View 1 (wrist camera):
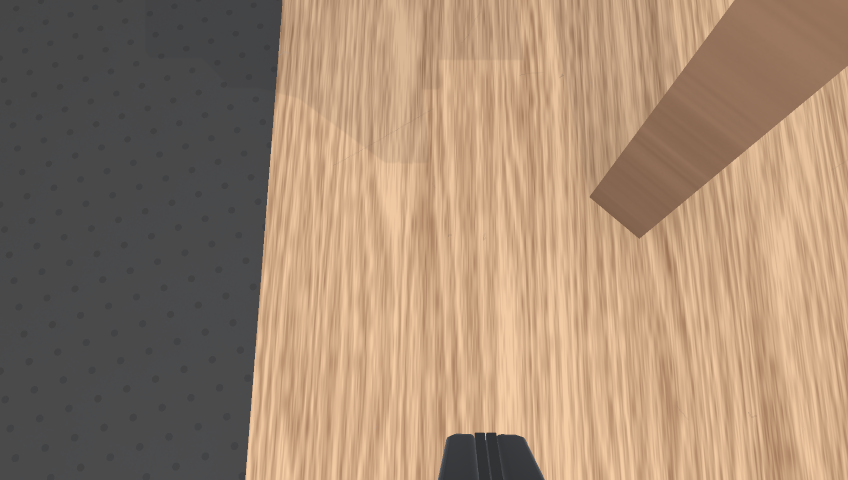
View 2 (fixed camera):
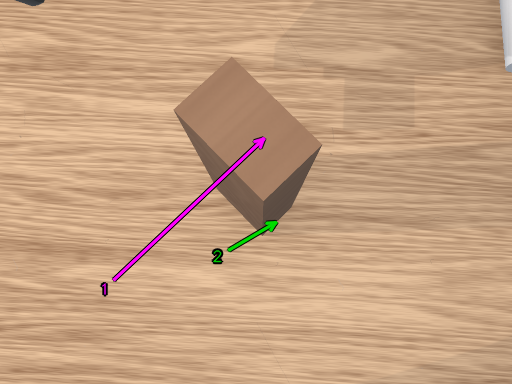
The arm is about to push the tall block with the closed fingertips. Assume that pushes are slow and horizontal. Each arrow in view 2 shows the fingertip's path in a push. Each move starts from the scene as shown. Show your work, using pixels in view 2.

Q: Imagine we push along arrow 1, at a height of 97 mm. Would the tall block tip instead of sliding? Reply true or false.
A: Center of mass: (251, 174)
Path: (114, 279) to (263, 139)
The push is 97 mm up, and the edge of the base is 11 mm past the center of mass.
Tipping takes table friction over about 0.1, and most tables have more.
Answer: true

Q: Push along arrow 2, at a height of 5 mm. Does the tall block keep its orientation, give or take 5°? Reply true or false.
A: Center of mass: (251, 174)
Path: (229, 249) to (275, 222)
Looking along the push, its line passes 17 mm right of the center of mass.
Pushing on the right turns it counterclockwise.
Answer: false
